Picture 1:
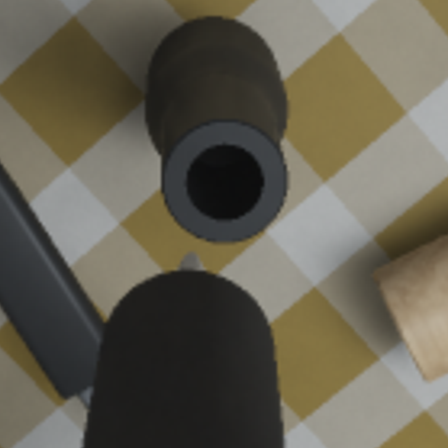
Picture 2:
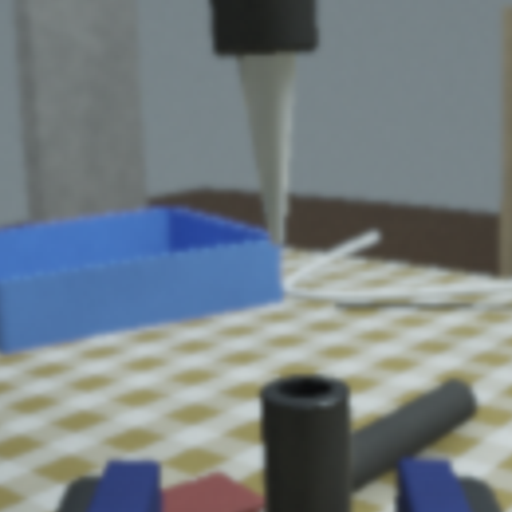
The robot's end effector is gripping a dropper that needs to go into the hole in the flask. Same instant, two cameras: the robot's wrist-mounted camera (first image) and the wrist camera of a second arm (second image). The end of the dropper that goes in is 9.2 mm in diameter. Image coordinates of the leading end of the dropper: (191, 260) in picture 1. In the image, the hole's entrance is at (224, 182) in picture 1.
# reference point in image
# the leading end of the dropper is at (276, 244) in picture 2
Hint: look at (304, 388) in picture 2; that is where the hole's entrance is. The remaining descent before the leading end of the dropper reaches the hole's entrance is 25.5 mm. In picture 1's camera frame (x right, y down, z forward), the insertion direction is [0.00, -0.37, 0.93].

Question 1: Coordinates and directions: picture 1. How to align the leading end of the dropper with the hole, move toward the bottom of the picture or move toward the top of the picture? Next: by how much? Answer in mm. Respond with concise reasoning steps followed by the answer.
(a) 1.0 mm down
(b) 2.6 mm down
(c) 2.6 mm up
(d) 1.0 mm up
Leading end at (191, 260), hole at (224, 182)
Gap along the axis ≈ 25.5 mm
Pushed straight in, it lands at (189, 202)
Its miss has a component of 20.3 px toward the bottom of the picture
Scale that way ≈ 7.92 px/mm
Offset = 20.3 / 7.92 = 2.6 mm
Answer: c

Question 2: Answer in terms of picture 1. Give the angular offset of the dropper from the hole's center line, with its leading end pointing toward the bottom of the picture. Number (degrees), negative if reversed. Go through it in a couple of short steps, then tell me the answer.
Leading end at (191, 260)
50 mm back along its center line: (184, 429)
If it were straight, that would be at (197, 428)
The difference has a component of 0.9 px toward the bottom of the picture
At about 11.21 px/mm, that's 0.9 / 11.21 = 0.1 mm
Its tail end leans asin(0.1 / 50) = 0° that way
Answer: 0
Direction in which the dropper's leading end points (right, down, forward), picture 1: [0.02, -0.37, 0.93]
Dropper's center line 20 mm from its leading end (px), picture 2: (269, 118)
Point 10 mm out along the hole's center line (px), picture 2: (303, 331)
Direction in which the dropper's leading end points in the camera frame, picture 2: [0.05, 0.94, 0.35]
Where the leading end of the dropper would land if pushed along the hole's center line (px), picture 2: (281, 395)
